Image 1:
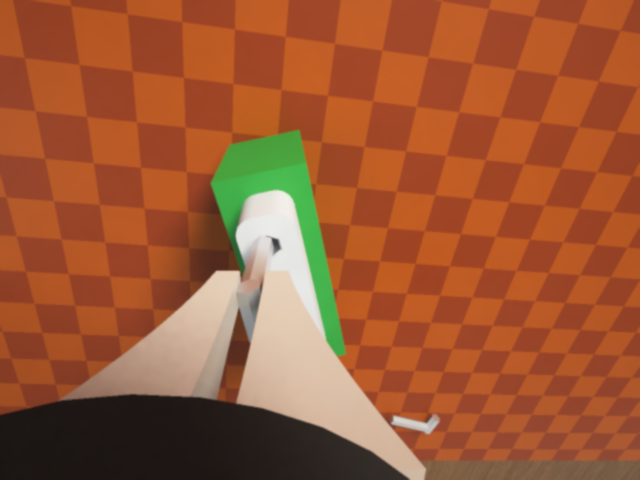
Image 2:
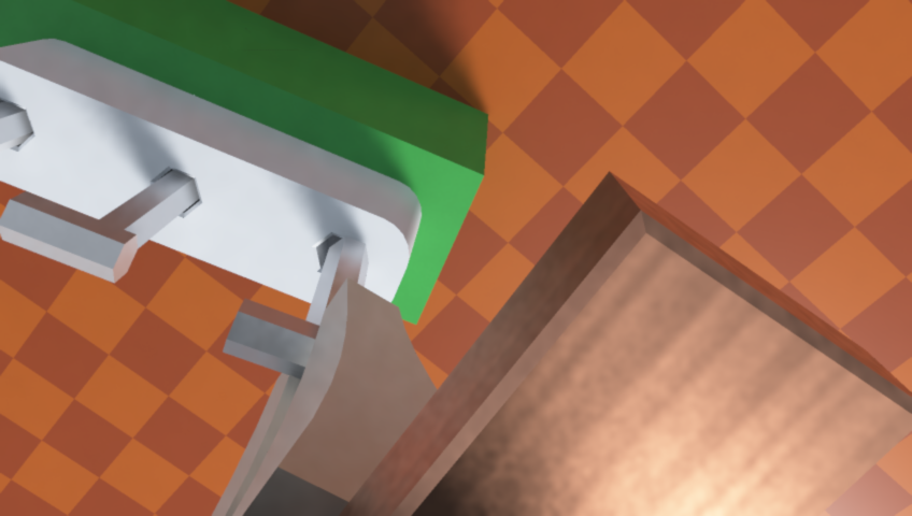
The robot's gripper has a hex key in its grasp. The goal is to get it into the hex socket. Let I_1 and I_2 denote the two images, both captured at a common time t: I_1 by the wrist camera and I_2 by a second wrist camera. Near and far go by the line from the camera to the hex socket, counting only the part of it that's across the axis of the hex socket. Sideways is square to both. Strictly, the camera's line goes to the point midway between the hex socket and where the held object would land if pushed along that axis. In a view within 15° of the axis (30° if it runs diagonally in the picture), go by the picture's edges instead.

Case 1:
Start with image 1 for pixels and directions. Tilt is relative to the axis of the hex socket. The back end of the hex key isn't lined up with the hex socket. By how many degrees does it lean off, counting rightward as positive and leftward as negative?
-3°
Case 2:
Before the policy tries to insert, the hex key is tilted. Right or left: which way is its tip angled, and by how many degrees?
Right, 3 degrees
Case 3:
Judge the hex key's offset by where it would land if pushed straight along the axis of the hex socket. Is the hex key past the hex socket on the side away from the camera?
No
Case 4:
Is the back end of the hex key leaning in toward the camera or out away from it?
toward
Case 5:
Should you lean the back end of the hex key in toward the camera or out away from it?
away
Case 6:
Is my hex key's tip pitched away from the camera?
Yes.
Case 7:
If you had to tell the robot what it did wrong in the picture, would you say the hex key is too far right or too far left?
I'd say it's too far left.
